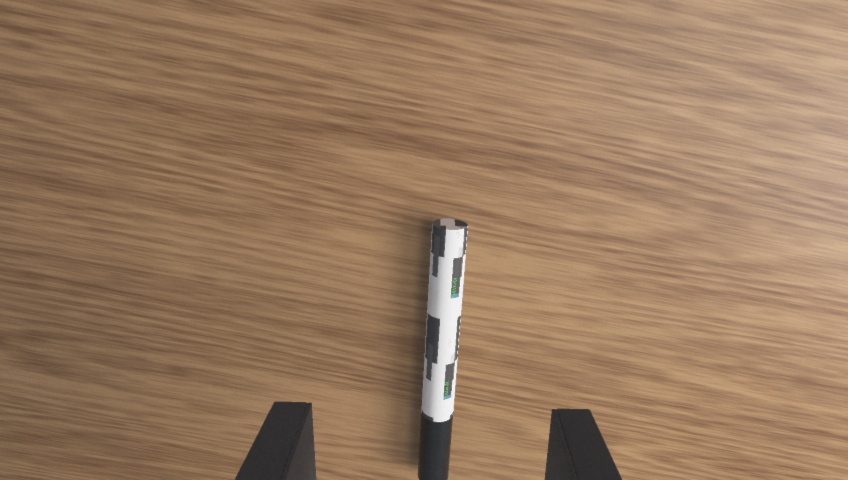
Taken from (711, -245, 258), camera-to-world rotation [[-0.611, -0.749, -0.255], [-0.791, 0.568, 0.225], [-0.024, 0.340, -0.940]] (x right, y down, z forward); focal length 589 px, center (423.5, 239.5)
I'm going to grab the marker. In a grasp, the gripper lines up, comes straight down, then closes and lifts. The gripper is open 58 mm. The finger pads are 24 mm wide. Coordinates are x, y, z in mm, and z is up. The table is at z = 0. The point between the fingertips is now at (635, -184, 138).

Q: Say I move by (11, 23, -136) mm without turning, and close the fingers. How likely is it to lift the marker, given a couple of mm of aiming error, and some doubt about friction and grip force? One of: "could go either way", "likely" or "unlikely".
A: unlikely

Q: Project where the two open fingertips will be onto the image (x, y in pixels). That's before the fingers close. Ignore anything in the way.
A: (319, 258) and (443, 260)

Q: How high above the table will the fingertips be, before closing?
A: 2 mm
